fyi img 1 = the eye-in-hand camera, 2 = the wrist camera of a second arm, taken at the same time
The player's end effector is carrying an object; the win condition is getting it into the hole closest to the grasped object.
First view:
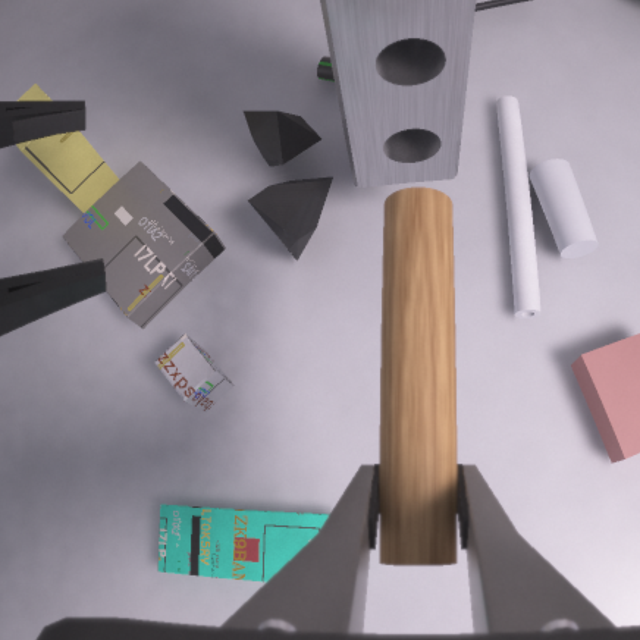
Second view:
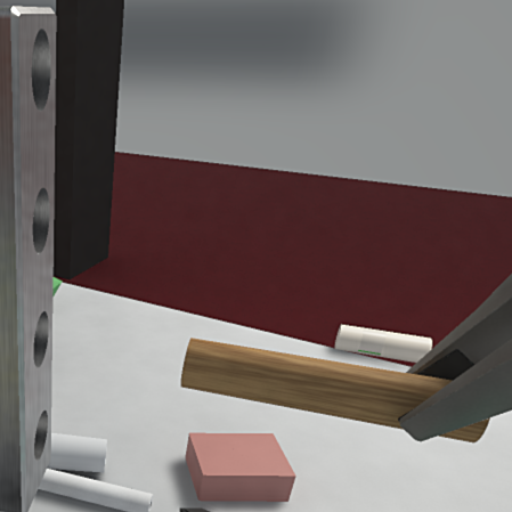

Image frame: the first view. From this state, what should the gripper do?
Swing the object's back end 6° right, pivoting on its tip. Move the object 3.5 mm right. Then slide it straight in.
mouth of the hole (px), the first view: [410, 62]
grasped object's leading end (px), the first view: [418, 205]
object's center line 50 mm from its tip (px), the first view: [418, 395]
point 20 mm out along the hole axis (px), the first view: [418, 109]
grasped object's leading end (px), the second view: [186, 362]
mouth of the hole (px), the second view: [41, 339]
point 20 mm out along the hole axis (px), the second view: [94, 346]
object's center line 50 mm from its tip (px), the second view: [343, 390]
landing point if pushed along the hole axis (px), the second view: [38, 343]
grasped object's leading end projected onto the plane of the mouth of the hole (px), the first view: [398, 63]
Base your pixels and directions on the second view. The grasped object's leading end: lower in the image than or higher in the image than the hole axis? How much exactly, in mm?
lower, 1.6 mm
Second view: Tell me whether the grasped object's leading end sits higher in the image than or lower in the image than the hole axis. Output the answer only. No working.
lower
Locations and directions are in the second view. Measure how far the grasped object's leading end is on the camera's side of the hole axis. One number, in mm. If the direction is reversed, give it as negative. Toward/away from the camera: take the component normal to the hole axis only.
+3.2
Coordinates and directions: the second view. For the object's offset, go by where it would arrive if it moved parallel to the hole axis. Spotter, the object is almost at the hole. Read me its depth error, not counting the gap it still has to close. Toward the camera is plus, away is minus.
+3.2 mm
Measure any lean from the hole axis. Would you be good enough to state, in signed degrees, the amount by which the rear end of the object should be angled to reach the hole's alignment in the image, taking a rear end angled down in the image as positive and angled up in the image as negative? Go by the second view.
-3°
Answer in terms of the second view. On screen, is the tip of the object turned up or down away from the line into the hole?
up
